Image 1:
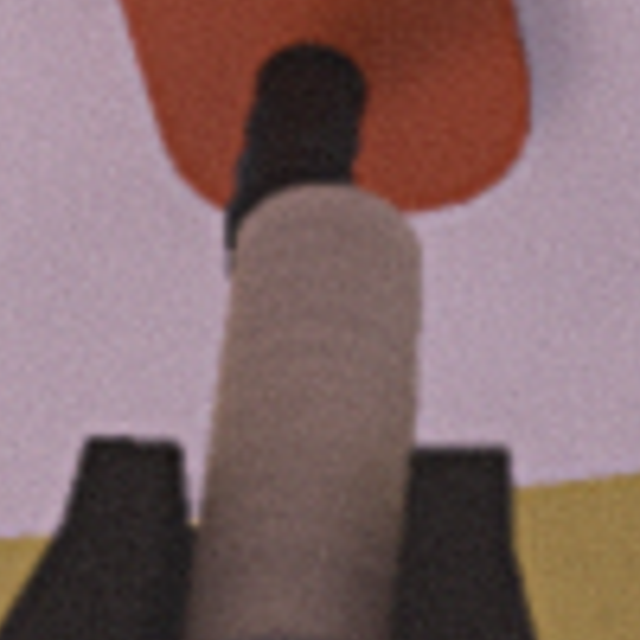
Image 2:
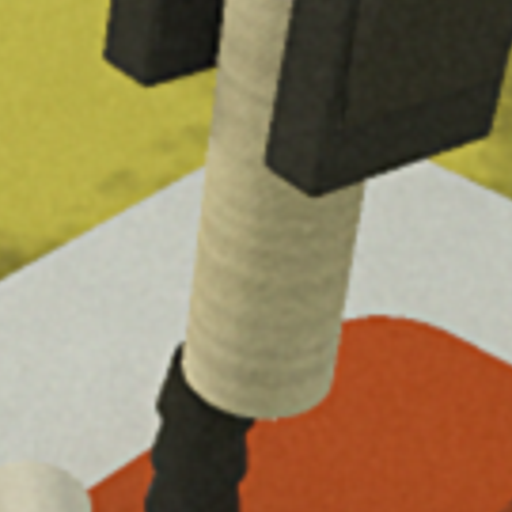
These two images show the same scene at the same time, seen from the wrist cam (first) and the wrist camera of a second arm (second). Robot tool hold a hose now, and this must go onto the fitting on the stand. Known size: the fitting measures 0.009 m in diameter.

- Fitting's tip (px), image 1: [277, 271]
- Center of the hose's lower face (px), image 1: [329, 257]
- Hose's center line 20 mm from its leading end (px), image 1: [311, 458]
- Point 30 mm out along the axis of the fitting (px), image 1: [222, 571]
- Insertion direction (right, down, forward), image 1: [0.00, -0.44, 0.90]
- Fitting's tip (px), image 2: [212, 359]
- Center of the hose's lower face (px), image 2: [256, 371]
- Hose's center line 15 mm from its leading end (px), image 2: [276, 233]
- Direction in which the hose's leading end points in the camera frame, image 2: [-0.02, 0.81, 0.59]
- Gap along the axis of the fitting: 0.5 mm
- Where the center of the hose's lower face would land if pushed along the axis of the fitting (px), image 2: [256, 375]
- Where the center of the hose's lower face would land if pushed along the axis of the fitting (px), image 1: [330, 252]

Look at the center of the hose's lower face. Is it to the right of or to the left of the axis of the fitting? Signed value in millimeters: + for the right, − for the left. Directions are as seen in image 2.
3.9

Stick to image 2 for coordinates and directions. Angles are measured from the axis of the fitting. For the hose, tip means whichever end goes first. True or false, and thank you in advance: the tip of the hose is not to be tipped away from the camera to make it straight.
True

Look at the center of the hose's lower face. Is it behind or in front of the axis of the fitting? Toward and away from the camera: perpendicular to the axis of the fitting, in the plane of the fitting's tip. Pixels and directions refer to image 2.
In front

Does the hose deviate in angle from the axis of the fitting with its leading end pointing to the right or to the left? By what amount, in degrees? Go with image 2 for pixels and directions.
0 degrees

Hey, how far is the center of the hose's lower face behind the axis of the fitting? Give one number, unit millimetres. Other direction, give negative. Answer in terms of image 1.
-2.4

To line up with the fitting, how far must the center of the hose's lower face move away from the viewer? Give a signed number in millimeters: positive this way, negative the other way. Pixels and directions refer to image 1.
2.4

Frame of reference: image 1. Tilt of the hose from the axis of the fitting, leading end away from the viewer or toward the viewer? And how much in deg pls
2 degrees toward

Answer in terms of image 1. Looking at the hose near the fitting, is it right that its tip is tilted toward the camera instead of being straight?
Yes
